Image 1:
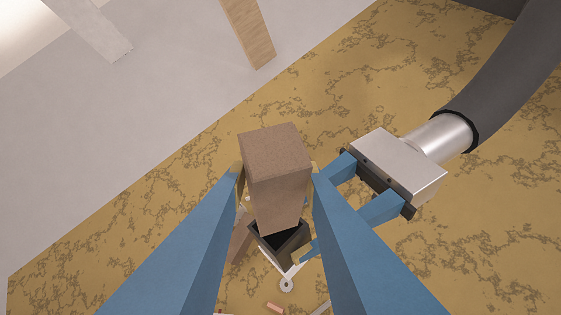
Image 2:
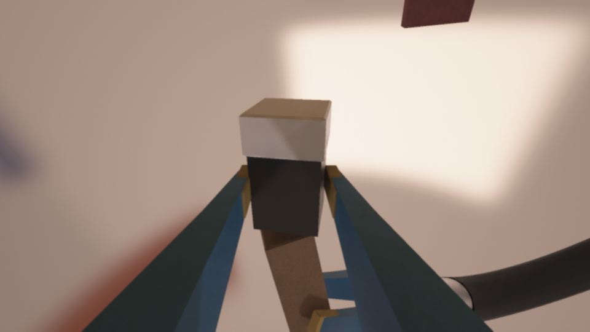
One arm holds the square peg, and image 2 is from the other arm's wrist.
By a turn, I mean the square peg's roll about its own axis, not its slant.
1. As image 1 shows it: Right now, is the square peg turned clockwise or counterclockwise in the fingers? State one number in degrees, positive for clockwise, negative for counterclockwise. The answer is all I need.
-17.6
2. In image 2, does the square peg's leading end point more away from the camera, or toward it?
toward
